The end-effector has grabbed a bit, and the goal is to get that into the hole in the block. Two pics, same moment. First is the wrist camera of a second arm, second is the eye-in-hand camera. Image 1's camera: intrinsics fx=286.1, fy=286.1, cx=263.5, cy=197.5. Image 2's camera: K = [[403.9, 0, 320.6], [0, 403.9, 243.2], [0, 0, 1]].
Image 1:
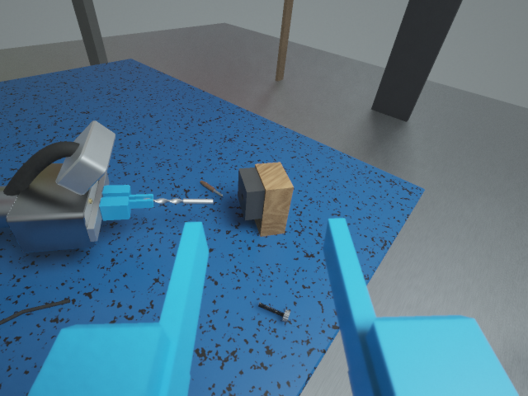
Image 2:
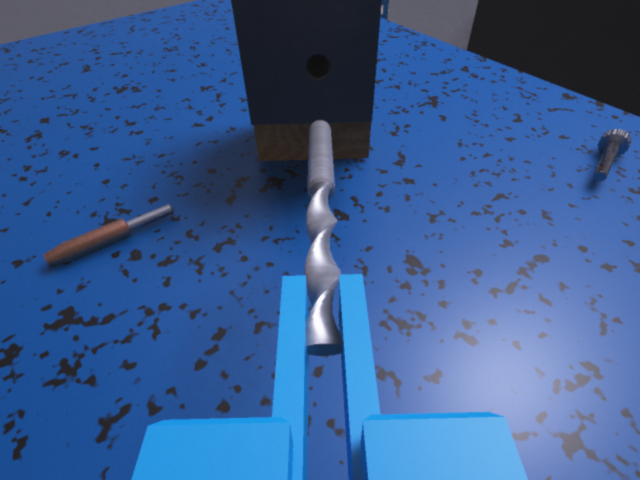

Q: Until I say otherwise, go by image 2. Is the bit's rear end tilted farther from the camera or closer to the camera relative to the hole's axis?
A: Closer
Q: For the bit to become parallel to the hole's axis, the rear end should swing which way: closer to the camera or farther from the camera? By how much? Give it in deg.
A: Farther, 9°
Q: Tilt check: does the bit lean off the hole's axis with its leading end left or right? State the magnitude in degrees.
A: 0°
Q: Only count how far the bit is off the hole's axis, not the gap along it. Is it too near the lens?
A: No
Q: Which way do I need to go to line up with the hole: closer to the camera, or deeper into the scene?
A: Closer to the camera.
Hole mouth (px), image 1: (242, 196)
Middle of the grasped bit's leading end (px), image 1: (213, 201)
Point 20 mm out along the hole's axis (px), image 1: (225, 198)
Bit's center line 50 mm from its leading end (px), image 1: (168, 201)
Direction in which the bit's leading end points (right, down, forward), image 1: [0.94, 0.02, 0.35]
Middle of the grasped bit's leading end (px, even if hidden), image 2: (320, 129)
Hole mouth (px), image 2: (318, 67)
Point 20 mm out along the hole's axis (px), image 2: (318, 95)
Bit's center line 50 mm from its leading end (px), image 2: (322, 233)
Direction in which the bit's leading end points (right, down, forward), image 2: [-0.01, -0.61, 0.79]
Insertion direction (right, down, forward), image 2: [-0.02, -0.73, 0.69]
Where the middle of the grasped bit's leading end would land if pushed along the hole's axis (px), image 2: (318, 75)
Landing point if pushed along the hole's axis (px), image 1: (242, 198)
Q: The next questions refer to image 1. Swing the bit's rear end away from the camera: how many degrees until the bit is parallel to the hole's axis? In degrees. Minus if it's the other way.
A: +6
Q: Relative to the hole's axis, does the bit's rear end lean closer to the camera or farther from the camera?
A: Closer
